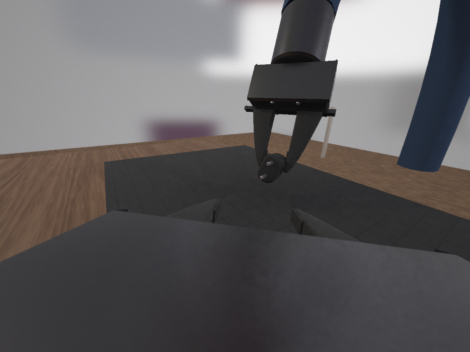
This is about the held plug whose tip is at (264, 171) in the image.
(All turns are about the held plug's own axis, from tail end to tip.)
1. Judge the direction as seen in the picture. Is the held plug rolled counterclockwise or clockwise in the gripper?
clockwise
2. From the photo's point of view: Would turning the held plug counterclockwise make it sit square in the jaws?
yes
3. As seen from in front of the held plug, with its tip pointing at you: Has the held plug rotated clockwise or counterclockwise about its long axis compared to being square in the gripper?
clockwise
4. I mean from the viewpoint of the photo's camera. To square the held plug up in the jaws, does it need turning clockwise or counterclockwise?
counterclockwise
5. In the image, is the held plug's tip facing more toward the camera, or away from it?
toward
